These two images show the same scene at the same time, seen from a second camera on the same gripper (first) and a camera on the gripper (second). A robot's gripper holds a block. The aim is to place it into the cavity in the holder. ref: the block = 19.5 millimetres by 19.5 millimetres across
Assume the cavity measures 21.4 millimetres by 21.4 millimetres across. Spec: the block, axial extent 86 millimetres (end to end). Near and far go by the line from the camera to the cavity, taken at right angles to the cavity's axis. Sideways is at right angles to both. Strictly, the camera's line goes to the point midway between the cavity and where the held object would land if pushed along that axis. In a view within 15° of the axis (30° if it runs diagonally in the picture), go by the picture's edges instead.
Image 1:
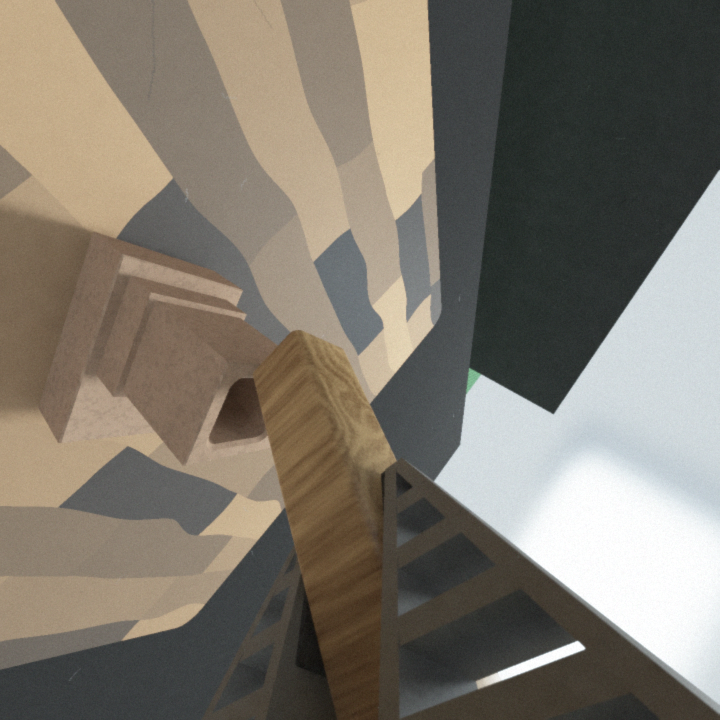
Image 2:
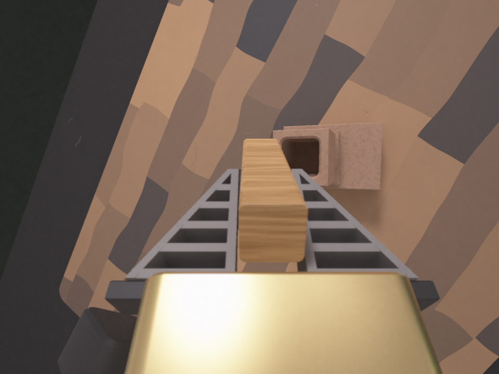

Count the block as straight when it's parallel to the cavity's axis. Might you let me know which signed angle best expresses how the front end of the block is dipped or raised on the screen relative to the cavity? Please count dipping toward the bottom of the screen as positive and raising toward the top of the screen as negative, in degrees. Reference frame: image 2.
-15°
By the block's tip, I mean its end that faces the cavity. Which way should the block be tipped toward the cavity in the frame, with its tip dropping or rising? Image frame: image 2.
dropping
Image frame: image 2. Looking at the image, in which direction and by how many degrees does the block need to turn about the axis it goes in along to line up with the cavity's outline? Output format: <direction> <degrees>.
counterclockwise 3
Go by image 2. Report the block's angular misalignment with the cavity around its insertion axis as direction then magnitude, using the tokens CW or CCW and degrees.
CW 3
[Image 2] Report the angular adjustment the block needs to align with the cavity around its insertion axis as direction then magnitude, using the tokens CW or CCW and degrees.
CCW 3
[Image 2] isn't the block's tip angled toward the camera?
no
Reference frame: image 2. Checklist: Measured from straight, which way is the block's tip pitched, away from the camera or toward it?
The tip is pitched 22° away from the camera.
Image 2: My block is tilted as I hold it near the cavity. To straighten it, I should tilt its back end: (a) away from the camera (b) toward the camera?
a
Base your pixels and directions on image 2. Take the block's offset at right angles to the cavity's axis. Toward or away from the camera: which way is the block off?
Away from the camera
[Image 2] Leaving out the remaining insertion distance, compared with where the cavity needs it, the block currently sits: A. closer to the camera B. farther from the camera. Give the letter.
B
